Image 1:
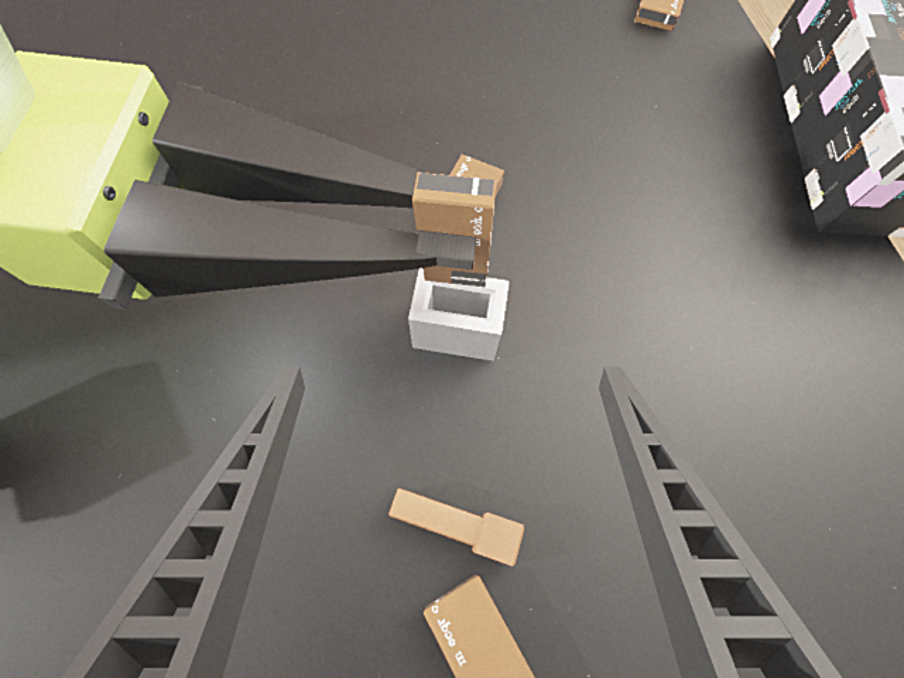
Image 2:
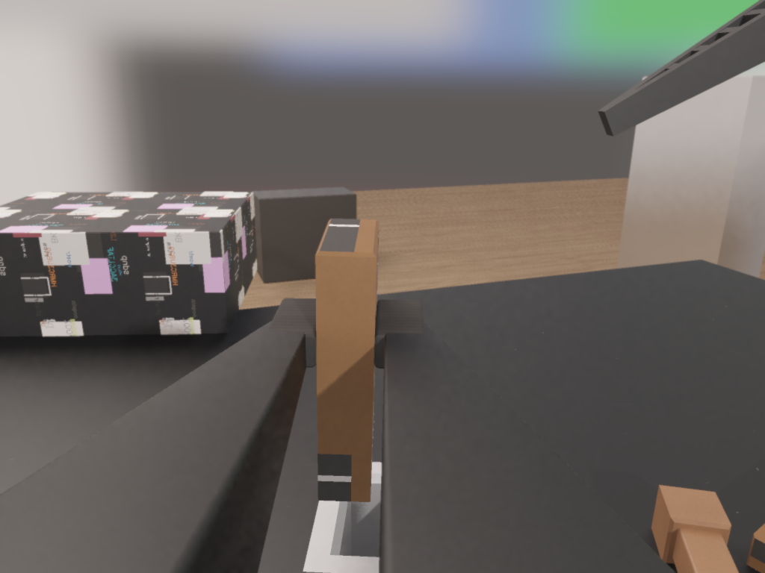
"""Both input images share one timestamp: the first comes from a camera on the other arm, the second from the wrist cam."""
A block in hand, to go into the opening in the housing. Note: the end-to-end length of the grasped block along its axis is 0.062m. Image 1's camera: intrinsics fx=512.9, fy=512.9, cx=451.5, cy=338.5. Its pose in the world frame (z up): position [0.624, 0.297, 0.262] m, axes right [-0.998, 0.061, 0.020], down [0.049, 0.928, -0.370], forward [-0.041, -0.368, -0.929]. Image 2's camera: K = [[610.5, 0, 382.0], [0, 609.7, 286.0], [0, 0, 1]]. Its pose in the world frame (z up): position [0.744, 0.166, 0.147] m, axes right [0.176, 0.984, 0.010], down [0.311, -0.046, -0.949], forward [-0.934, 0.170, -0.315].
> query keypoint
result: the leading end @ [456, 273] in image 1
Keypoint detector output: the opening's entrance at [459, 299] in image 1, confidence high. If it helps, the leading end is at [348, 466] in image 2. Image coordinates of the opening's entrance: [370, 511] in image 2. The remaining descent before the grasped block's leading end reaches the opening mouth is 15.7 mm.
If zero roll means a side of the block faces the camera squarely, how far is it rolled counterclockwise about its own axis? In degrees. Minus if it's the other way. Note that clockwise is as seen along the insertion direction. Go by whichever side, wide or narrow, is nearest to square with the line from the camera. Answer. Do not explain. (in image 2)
-3
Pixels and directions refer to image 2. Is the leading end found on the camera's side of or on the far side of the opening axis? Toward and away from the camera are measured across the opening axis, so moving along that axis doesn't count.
Camera's side
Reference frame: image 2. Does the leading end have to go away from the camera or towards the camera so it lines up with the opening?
Away
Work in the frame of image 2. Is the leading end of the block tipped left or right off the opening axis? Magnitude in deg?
1° left
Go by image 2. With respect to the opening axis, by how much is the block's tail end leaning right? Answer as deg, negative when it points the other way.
1
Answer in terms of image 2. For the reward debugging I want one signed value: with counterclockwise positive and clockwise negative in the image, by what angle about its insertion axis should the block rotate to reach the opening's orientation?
-2°
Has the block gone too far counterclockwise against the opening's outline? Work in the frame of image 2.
Yes
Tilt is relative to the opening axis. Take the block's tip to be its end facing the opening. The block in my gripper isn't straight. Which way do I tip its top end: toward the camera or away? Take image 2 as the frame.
Away from the camera.
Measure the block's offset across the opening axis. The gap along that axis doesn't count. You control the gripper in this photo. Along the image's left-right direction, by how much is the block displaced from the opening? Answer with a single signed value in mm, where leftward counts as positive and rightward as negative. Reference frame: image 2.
+5.8 mm
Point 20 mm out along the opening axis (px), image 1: [460, 280]
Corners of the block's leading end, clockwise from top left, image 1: [429, 260], [486, 265], [484, 286], [426, 280]
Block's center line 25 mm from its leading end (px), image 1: [456, 244]
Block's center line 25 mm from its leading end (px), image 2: [349, 380]
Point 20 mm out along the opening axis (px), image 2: [370, 446]
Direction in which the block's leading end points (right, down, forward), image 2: [-0.03, 0.94, 0.35]
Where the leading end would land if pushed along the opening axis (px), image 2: [348, 517]
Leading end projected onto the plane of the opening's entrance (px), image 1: [455, 288]
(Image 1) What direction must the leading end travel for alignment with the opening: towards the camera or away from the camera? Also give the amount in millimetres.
5.8 mm towards
